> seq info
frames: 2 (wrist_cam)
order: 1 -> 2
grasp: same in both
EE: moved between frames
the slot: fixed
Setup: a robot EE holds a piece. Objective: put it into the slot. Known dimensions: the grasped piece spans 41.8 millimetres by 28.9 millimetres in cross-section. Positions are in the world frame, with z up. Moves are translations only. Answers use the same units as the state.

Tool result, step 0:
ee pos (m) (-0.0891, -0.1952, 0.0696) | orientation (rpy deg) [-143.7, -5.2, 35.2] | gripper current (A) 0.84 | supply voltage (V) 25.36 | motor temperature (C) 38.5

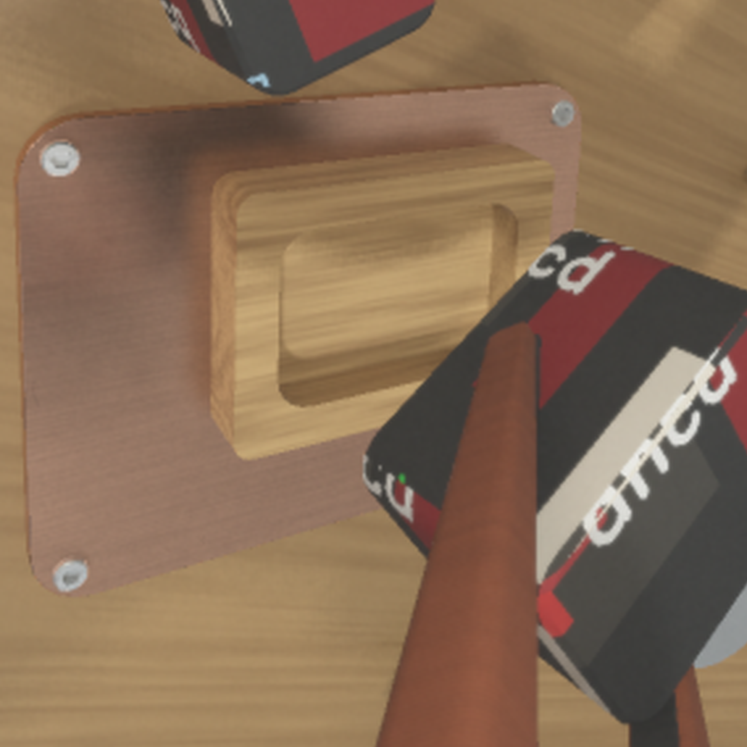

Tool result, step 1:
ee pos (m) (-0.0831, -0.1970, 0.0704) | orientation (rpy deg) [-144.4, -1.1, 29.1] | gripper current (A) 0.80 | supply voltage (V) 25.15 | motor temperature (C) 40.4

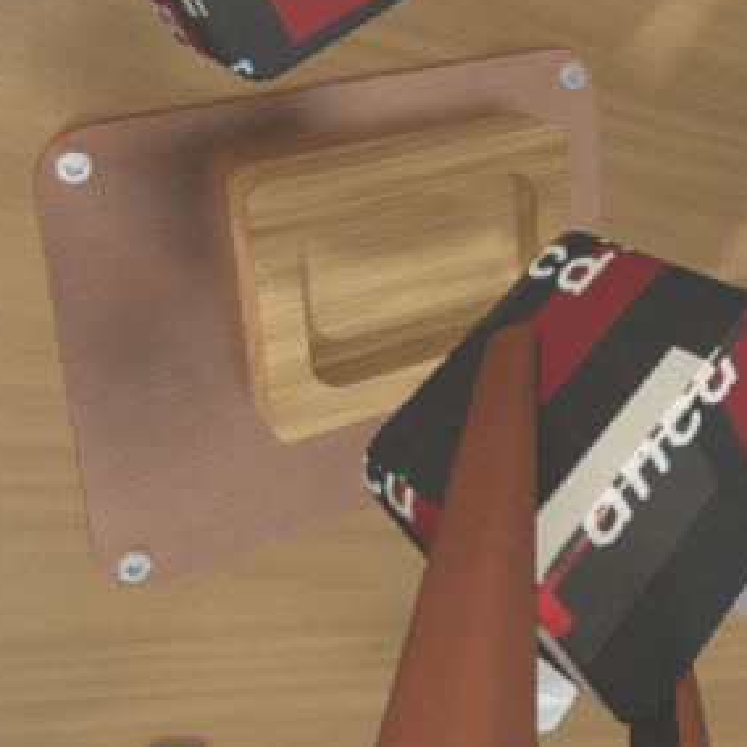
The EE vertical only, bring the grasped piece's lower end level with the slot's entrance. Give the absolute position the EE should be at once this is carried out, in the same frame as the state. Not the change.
(-0.0831, -0.1970, 0.0254)

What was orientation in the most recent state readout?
[-144.4, -1.1, 29.1]

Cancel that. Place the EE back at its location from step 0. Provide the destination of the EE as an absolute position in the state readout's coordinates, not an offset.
(-0.0891, -0.1952, 0.0696)
